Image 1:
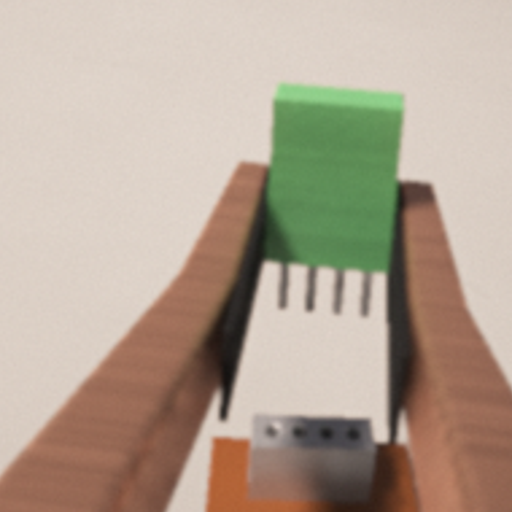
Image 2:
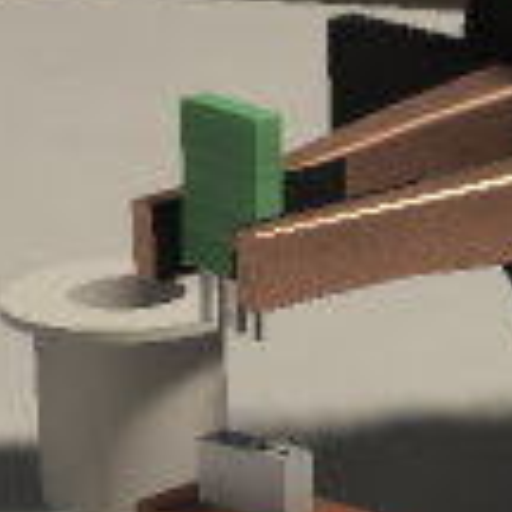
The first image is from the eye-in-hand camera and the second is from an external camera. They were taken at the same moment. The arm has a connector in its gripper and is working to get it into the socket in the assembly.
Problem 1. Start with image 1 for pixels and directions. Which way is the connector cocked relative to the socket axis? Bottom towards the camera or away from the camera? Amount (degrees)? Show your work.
If it were straight, the connector would be seen about 53° from end-on
It's seen about 52° from end-on
Its upper end leans 53 - 52 = 1° towards the camera, so its bottom points away from the camera
So: Away, 1°
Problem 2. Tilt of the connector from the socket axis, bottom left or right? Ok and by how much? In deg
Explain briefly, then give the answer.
Bottom at (323, 310)
30 mm back along its center line: (339, 95)
If it were straight, that would be at (347, 93)
The difference has a component of 7.0 px left
At about 8.62 px/mm, that's 7.0 / 8.62 = 0.8 mm
Its upper end leans asin(0.8 / 30) = 2° that way, so its bottom points right
So: Right, 2°
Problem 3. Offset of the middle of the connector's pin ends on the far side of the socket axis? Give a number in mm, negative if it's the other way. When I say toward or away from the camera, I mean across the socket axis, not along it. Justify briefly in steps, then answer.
Image 1: bottom at (323, 310), socket at (313, 431)
Image 2: bottom at (232, 330), socket at (253, 444)
Let g be the gap along the axis, d the offset away from image 1's camera, and s the offset to the right in image 1
s ≈ -0.5 mm
In image 1 it looks 13.9 mm out along the axis: 0.71 g + 0.7 d = 13.9
In image 2 it looks 14.9 mm out along the axis: 0.95 g - 0.19 d + 0.24 s = 14.9
Solving: g = 16.4 mm, d = 3.2 mm
So: +3.2
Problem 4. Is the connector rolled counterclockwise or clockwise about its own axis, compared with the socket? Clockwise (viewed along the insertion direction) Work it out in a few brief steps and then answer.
Across its bottom, its midline runs from (277, 305) to (368, 314)
Matched to the socket, that would run from (277, 309) to (368, 311)
So it's rolled about 7° clockwise
So: Clockwise
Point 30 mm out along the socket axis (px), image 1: (335, 231)
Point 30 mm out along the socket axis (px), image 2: (244, 224)
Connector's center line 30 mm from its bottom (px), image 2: (231, 106)
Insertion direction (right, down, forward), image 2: [0.04, 0.95, 0.31]
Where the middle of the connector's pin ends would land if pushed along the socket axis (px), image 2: (237, 450)
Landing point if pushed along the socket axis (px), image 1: (311, 413)
